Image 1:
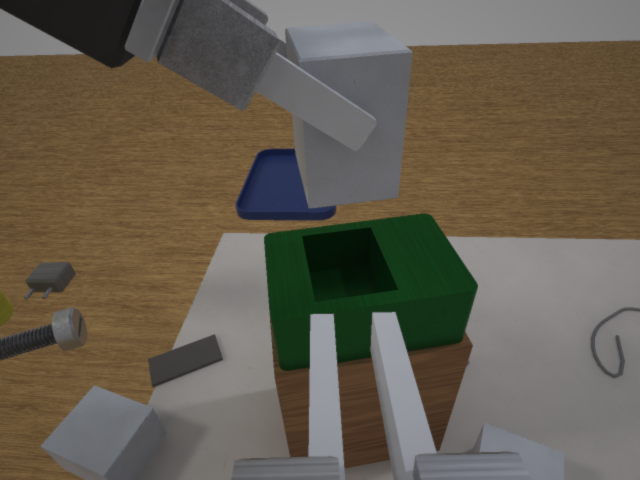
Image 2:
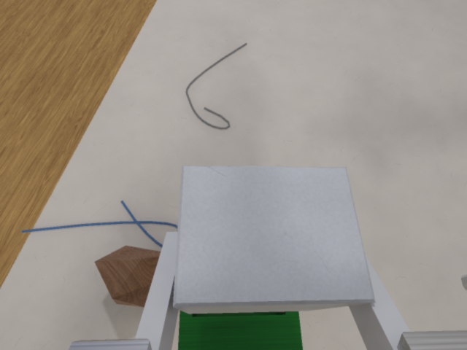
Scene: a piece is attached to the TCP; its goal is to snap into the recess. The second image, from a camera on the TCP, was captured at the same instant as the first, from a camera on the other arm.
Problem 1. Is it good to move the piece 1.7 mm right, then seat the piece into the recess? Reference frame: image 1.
Yes. It's already straight, so go ahead.
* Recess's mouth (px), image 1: [345, 260]
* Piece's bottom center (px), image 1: [342, 175]
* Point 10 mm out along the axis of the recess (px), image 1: [345, 246]
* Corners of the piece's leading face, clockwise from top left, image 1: [297, 155], [367, 148], [395, 198], [310, 208]
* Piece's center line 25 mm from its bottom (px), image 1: [341, 121]
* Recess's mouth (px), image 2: [238, 277]
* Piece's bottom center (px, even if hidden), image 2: [247, 265]
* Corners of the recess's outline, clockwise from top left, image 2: [194, 243], [278, 242], [285, 314], [192, 317]
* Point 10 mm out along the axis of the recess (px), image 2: [239, 274]
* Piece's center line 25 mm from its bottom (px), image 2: [254, 252]
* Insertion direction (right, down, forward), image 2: [-0.06, 0.45, 0.89]
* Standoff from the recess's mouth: 51.5 mm
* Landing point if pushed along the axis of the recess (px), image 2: [238, 280]
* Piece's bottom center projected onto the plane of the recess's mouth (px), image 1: [342, 261]
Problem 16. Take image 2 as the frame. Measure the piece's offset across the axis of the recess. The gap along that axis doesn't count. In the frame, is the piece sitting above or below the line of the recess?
Below
